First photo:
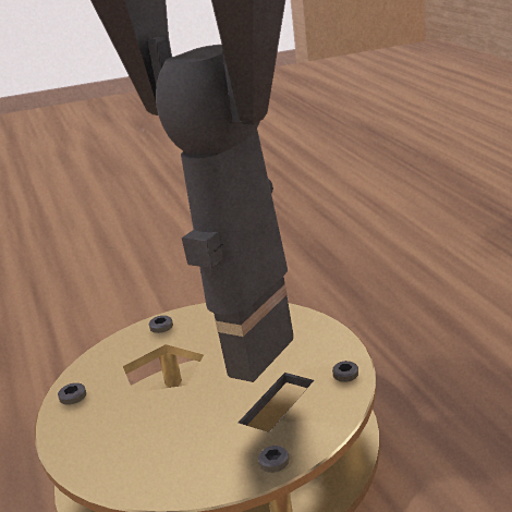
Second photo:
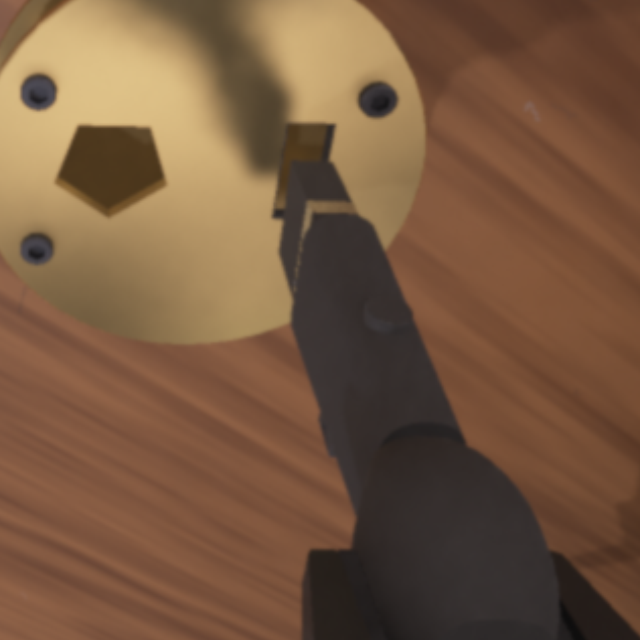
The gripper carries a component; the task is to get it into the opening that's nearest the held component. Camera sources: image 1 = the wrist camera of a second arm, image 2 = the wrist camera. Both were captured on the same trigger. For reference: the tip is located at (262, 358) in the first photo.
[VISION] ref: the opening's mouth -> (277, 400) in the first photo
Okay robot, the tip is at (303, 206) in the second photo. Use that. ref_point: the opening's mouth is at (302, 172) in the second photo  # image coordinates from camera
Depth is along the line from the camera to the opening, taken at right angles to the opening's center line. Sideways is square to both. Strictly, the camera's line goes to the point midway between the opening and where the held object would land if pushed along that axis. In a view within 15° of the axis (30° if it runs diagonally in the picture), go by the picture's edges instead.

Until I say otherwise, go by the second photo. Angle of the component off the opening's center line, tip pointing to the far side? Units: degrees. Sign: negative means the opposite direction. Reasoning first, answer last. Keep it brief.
If it were straight, the component would be seen about 38° from end-on
It's seen about 37° from end-on
Its rear end leans 38 - 37 = 1° to the near side, so its tip points to the far side
Final answer: 1
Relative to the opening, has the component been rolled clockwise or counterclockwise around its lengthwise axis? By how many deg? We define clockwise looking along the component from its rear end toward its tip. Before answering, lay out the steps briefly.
Across its tip, its midline runs from (284, 205) to (322, 206)
Matched to the opening, that would run from (284, 205) to (322, 207)
So it's rolled about 1° counterclockwise
Final answer: counterclockwise, 1 degree
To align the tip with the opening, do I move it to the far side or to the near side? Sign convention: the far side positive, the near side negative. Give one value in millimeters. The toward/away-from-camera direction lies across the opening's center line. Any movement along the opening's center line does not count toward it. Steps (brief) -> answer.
The second photo: tip at (303, 206), opening at (302, 172)
The first photo: tip at (262, 358), opening at (277, 400)
Let g be the gap along the axis, d the offset away from the second photo's camera, and s the offset to the right in the second photo
s ≈ -2.4 mm
In the second photo it looks 5.2 mm out along the axis: 0.59 g + 0.81 d + 0.01 s = 5.2
In the first photo it looks 10.4 mm out along the axis: 0.79 g - 0.61 d - 0.08 s = 10.4
Solving: g = 11.5 mm, d = -1.9 mm
Final answer: 1.9
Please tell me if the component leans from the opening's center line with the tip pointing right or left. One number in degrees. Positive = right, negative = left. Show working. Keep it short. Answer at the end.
Tip at (303, 206)
50 mm back along its center line: (399, 457)
If it were straight, that would be at (423, 460)
The difference has a component of 20.2 px left
At about 8.97 px/mm, that's 20.2 / 8.97 = 2.3 mm
Its rear end leans asin(2.3 / 50) = 3° that way, so its tip points right
Final answer: 3
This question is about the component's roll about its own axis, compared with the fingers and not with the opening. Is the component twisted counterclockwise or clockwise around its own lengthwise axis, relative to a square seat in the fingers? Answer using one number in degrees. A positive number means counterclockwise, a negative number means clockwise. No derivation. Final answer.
0
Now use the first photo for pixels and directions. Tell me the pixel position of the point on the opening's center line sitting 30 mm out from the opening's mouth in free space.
(262, 295)
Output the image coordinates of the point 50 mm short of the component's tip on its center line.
(223, 160)
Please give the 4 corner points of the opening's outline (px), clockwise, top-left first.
(285, 373), (312, 380), (268, 430), (240, 422)
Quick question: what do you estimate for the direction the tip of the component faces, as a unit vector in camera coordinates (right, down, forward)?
[0.10, 0.89, 0.44]
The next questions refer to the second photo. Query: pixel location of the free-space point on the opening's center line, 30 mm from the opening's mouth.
(356, 280)
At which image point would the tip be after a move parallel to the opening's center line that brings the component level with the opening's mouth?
(286, 170)
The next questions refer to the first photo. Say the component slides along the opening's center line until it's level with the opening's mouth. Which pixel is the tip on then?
(267, 396)
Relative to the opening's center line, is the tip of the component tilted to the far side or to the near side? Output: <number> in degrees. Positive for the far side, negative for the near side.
-2
